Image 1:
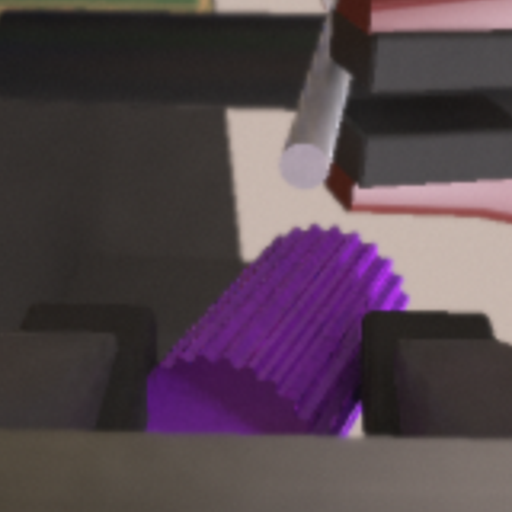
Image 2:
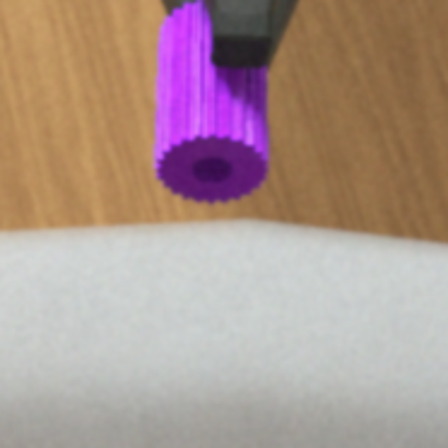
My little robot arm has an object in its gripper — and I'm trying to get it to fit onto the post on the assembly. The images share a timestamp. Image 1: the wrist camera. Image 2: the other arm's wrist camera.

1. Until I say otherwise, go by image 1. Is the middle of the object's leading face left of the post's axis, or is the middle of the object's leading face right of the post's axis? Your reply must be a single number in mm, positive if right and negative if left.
5.3

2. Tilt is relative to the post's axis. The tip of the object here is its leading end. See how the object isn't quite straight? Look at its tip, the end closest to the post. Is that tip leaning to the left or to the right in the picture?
Right

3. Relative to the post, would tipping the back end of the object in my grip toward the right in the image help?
Yes

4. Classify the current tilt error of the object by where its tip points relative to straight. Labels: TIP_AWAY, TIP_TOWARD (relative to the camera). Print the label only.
TIP_TOWARD

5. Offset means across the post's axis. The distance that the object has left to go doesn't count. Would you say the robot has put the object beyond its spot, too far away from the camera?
Yes

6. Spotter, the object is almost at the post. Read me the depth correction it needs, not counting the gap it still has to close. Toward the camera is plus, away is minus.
+3.4 mm
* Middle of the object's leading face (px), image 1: (330, 299)
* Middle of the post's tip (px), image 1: (303, 166)
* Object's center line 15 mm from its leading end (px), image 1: (265, 386)
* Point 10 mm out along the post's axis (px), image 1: (292, 206)
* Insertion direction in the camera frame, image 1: [0.11, -0.42, 0.90]
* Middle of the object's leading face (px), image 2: (211, 170)
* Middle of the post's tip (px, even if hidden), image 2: (240, 327)
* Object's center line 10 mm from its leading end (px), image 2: (212, 110)
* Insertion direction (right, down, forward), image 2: [-0.03, 0.97, -0.25]
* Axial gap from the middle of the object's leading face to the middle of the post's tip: 19.6 mm
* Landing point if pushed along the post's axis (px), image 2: (208, 316)
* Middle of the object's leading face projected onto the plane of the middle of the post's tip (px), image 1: (347, 207)

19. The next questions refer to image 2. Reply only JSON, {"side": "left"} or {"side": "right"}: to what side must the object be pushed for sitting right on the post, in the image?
{"side": "right"}
